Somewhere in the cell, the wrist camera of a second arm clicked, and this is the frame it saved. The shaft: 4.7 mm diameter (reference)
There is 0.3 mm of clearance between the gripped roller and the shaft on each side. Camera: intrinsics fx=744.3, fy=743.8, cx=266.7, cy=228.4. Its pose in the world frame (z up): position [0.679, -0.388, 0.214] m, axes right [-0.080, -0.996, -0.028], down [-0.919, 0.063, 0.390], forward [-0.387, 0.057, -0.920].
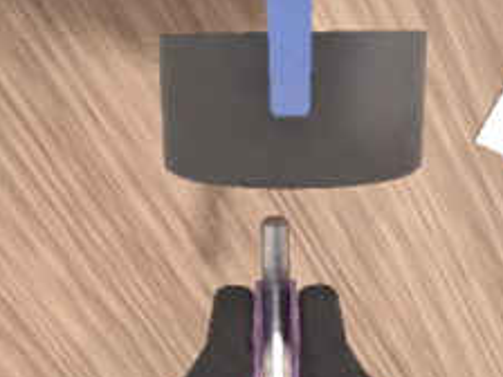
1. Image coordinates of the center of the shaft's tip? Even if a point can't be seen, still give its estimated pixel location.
(275, 217)
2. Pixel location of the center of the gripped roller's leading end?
(292, 165)
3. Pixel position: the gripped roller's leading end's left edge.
(165, 167)
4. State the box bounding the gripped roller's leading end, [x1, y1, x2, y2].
[164, 148, 421, 190]
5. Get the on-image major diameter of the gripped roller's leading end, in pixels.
257 px
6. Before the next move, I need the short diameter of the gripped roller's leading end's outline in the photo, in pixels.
42 px
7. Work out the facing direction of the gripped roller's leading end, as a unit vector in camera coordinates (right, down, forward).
[0.01, 0.97, 0.24]
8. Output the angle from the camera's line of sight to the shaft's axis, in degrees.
76.8°
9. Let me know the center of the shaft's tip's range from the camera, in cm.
11.8 cm
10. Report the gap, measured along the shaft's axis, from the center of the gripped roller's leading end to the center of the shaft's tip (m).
0.0084 m
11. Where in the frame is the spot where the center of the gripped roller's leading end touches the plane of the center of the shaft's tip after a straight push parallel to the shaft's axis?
(292, 218)
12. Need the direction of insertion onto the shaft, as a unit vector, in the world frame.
[-0.99, 0.06, 0.15]
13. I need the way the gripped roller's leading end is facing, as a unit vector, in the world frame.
[-0.99, 0.06, 0.15]
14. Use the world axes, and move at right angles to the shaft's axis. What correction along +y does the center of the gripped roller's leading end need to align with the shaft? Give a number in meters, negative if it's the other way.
0.0027
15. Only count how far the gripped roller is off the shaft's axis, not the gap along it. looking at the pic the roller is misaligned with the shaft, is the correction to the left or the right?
to the left
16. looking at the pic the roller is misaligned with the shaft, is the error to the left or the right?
to the right
